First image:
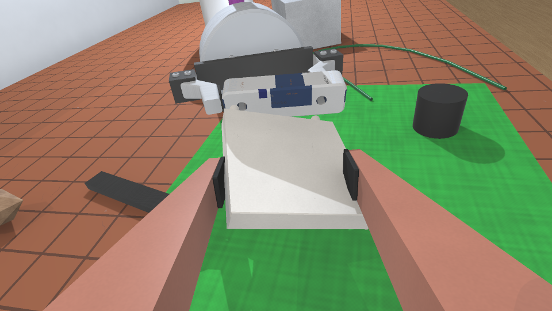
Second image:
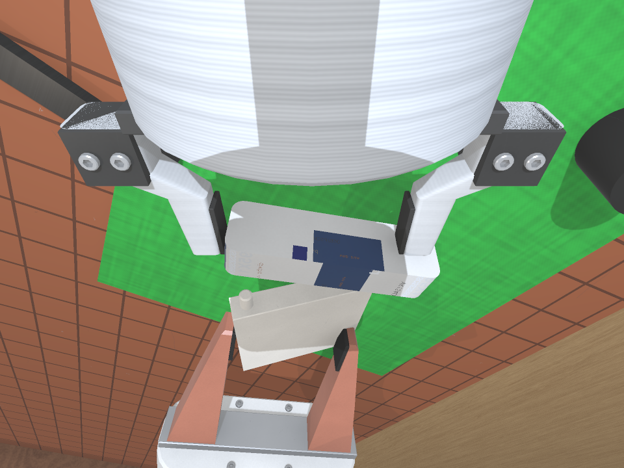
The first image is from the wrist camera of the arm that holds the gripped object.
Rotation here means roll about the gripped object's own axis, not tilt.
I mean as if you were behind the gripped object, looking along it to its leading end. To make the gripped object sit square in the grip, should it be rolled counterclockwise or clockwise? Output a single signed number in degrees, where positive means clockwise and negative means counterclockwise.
-18

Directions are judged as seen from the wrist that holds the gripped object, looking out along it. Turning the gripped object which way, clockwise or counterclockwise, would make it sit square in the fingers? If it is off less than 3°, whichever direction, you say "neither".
Counterclockwise
